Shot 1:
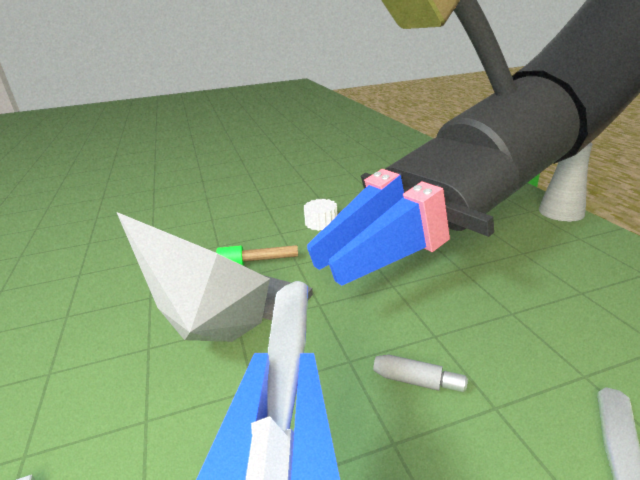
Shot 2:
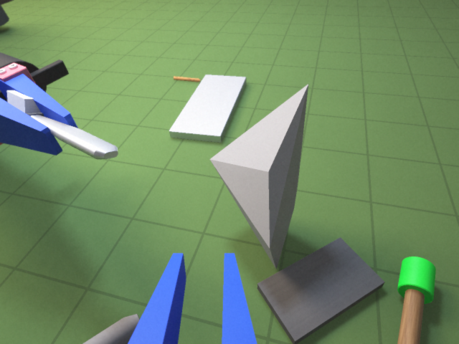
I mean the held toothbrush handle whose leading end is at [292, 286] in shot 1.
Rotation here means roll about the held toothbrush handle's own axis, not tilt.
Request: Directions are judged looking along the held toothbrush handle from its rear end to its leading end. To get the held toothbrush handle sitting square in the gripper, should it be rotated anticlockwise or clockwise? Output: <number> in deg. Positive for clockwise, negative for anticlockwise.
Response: 28

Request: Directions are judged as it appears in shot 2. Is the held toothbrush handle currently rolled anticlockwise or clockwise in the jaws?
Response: clockwise

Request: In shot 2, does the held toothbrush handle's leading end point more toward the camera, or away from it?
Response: toward

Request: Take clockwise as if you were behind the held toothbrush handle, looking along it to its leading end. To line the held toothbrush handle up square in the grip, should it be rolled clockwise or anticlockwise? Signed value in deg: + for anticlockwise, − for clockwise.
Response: -28

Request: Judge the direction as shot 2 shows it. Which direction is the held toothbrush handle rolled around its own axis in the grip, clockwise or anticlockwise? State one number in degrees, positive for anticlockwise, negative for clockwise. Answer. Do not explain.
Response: -28
